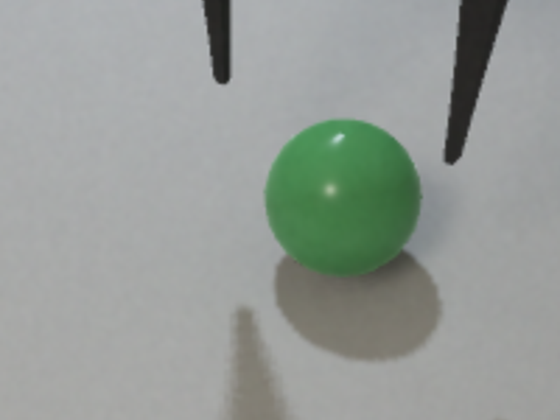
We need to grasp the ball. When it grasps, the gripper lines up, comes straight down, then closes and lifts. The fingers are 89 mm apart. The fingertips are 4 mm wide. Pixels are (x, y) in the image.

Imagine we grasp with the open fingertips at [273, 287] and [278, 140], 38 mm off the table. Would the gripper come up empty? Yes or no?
Yes
